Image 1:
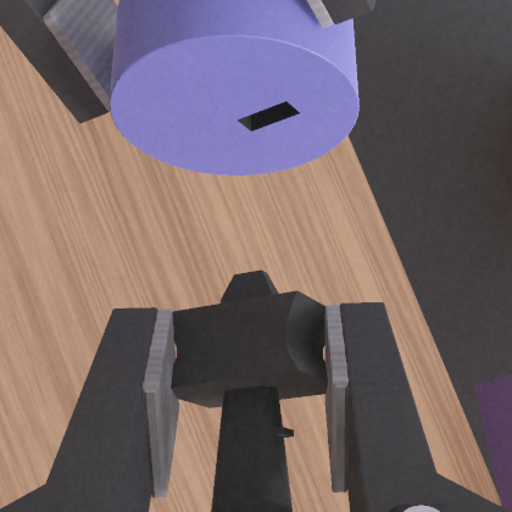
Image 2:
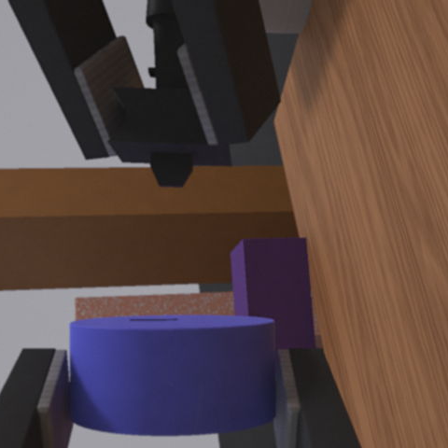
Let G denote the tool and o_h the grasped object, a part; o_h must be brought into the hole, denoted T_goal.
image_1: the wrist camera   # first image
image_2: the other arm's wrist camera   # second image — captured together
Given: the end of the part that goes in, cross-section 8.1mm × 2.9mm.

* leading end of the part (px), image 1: (250, 273)
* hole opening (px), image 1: (268, 116)
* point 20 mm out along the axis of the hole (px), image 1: (270, 231)
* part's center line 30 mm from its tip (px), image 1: (251, 493)
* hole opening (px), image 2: (153, 319)
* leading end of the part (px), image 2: (170, 186)
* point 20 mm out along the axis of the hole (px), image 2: (152, 215)
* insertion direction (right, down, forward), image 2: [0.01, 1.00, 0.00]
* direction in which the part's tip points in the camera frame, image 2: [-0.05, 0.99, -0.11]
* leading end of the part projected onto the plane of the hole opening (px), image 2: (171, 319)
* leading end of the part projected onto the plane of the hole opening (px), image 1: (250, 123)

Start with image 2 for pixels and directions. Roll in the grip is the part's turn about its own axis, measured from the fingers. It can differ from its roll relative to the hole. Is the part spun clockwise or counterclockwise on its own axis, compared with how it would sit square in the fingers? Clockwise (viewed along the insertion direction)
counterclockwise

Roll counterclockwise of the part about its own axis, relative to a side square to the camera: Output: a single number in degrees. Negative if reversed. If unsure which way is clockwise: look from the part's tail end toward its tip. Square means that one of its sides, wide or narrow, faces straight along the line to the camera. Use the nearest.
-7

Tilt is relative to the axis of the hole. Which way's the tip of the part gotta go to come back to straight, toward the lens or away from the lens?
Away

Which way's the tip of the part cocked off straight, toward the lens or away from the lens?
Toward

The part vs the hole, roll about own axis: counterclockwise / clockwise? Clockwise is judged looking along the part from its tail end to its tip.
clockwise

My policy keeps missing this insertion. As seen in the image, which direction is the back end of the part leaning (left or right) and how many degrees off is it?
Right, 4 degrees

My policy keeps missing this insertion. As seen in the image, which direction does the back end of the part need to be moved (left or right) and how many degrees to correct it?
Left, 4 degrees

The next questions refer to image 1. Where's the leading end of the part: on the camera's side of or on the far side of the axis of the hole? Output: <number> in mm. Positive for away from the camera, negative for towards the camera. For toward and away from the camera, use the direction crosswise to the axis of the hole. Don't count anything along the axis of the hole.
+2.0

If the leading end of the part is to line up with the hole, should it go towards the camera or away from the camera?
towards
